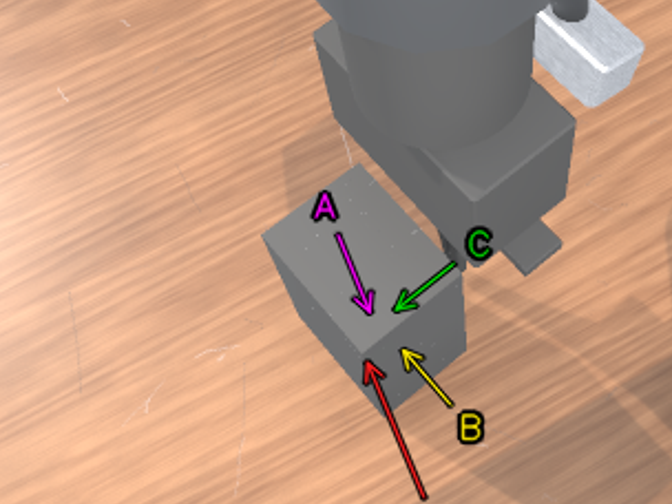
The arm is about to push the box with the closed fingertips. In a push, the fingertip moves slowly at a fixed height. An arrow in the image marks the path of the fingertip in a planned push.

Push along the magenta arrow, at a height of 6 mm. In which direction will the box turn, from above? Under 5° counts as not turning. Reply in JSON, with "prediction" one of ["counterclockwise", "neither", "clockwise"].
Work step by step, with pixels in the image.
The push goes from (338, 234) to (369, 311).
In the image, it goes mostly down.
The center of mass is at (372, 297). Projected to the push's height, it's at (381, 328).
The push's line passes through the center of mass.
Pushing down, through the center of mass, slides it with almost no turn.
Answer: {"prediction": "neither"}
